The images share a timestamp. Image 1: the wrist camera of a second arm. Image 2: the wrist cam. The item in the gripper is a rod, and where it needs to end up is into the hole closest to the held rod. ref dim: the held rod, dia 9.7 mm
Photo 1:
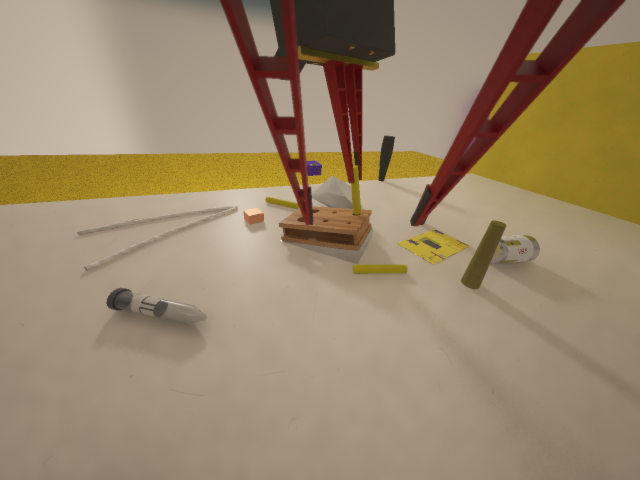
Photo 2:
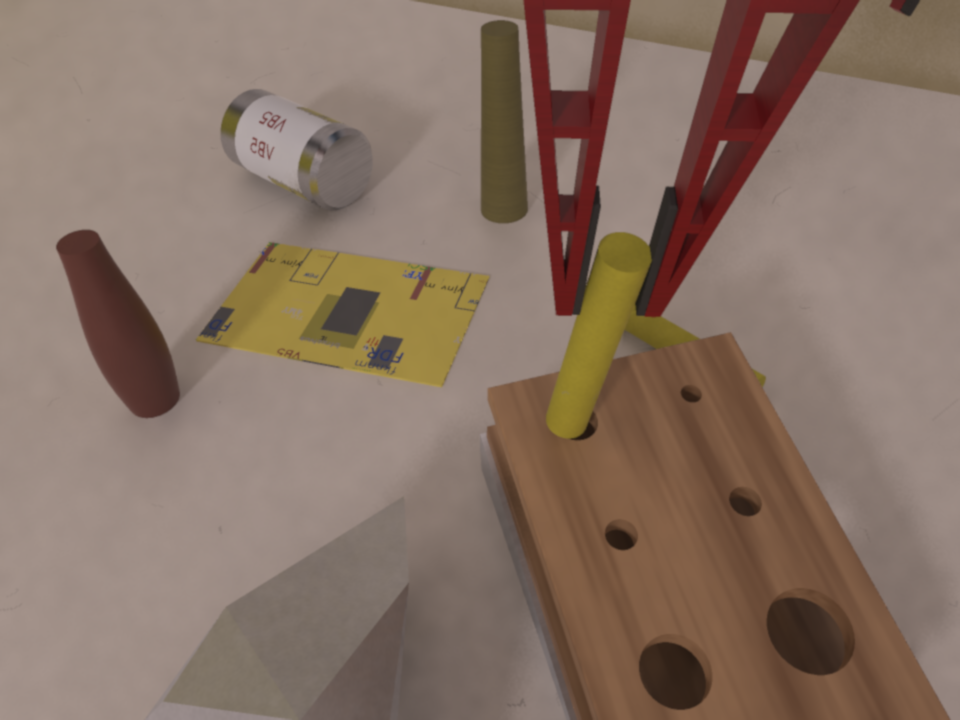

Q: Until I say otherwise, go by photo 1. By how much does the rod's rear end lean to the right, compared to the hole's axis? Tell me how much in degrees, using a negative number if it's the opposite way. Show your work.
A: Leading end at (357, 212)
50 mm back along its center line: (354, 173)
If it were straight, that would be at (356, 172)
The difference has a component of 2.1 px to the left
At about 0.88 px/mm, that's 2.1 / 0.88 = 2.4 mm
Its rear end leans asin(2.4 / 50) = 3° that way, so its leading end points to the right
Answer: -3
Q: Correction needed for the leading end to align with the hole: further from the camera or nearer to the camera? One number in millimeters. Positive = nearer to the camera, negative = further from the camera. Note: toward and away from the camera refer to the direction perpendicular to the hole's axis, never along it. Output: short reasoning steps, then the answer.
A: Photo 1: leading end at (357, 212), hole at (356, 214)
Photo 2: leading end at (566, 420), hole at (576, 421)
Let g be the gap along the axis, d the offset away from photo 1's camera, and s the offset to the right in photo 1
s ≈ 1.3 mm
In photo 1 it looks 1.3 mm out along the axis: 0.93 g + 0.36 d = 1.3
In photo 2 it looks -0.2 mm out along the axis: 0.52 g - 0.61 d + 0.6 s = -0.2
Solving: g = 0.6 mm, d = 2.1 mm
Answer: 2.1
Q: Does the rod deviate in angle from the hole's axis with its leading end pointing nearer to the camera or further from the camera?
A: Further
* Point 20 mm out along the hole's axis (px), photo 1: (355, 198)
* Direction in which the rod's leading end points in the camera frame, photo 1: [0.14, 0.86, 0.50]
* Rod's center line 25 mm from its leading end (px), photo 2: (587, 358)
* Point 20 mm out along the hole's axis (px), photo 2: (585, 373)
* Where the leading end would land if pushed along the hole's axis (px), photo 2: (566, 421)
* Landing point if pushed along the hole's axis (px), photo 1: (357, 213)
